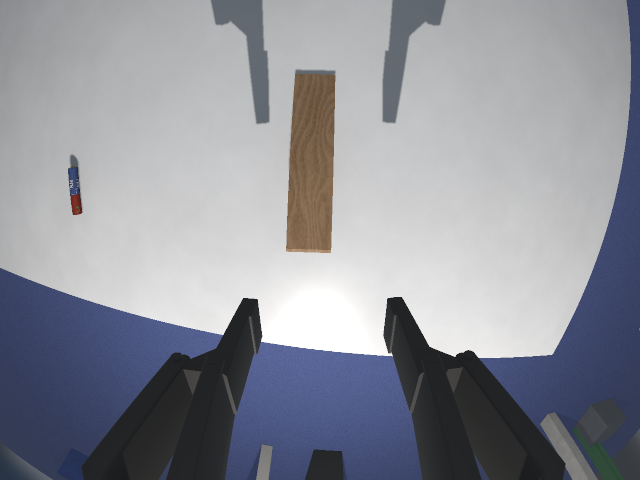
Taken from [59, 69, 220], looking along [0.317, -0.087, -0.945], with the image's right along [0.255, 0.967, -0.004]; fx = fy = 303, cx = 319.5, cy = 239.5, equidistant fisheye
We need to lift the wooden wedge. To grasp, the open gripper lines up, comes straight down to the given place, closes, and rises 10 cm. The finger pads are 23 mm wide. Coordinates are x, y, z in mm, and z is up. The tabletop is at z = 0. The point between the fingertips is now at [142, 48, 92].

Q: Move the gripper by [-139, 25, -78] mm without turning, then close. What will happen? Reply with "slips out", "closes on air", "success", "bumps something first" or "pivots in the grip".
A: closes on air
